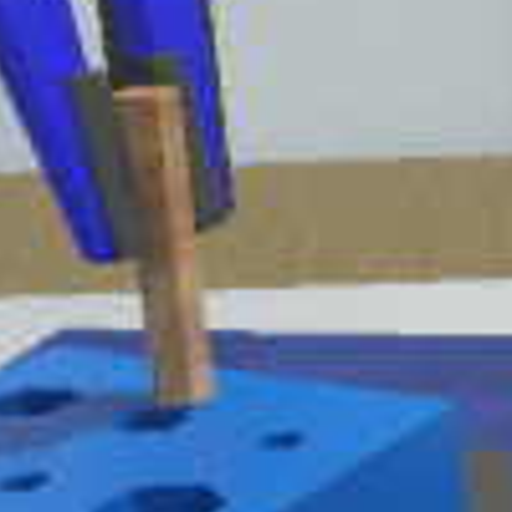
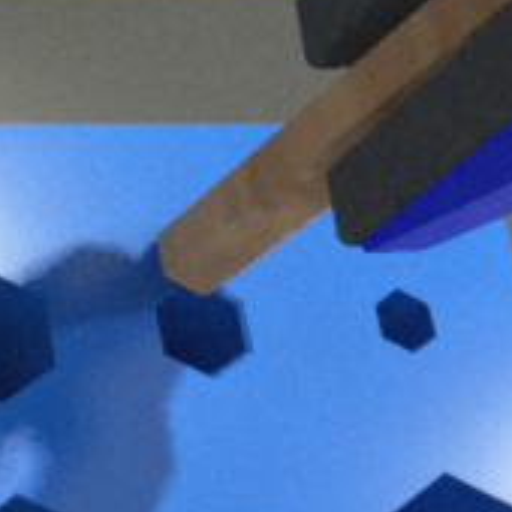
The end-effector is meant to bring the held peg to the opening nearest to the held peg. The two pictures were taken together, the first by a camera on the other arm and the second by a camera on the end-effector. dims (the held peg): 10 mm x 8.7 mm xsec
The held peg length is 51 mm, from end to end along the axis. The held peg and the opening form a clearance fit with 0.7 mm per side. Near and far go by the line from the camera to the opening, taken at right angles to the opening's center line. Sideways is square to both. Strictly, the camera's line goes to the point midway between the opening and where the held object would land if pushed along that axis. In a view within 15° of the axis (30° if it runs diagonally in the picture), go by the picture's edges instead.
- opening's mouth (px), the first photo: x=151, y=420
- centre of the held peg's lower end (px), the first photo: x=184, y=397
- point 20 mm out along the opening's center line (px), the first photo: x=136, y=302
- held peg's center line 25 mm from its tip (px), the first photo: x=165, y=251
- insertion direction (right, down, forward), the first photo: [0.03, 0.94, 0.34]
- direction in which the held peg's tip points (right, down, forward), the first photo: [0.03, 0.94, 0.34]
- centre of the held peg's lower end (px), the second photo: x=196, y=255
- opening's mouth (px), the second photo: x=203, y=326
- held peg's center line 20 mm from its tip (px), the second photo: x=320, y=157
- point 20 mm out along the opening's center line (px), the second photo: x=329, y=240
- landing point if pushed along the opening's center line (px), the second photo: x=189, y=260
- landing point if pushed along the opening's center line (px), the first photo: x=185, y=404

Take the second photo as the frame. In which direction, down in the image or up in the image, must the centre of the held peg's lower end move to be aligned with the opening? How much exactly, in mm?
7 mm down

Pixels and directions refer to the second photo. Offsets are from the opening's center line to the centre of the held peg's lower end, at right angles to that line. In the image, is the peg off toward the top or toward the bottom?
Top

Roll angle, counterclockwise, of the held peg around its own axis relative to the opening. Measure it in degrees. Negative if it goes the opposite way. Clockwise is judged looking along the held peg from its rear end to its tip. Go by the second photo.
-2

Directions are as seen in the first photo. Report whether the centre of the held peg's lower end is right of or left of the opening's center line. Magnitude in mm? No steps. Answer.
6 mm right
